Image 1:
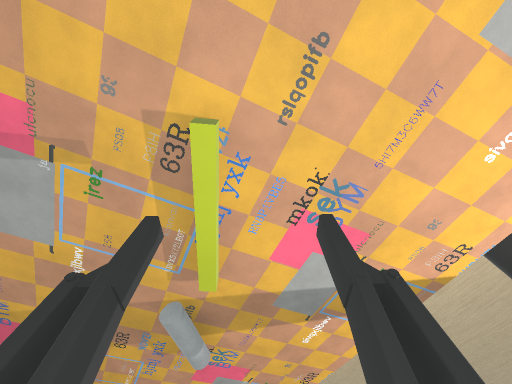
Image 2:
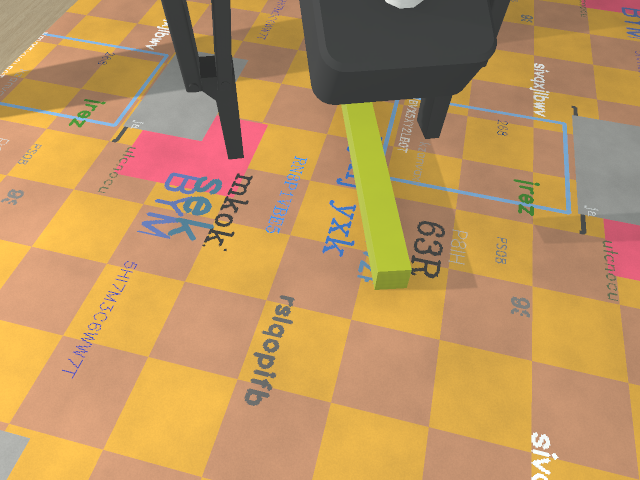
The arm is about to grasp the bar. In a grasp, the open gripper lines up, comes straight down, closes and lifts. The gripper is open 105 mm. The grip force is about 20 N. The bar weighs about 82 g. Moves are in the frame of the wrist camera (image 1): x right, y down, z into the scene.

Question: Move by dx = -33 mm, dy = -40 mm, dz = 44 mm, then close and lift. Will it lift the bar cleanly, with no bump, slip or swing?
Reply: No.
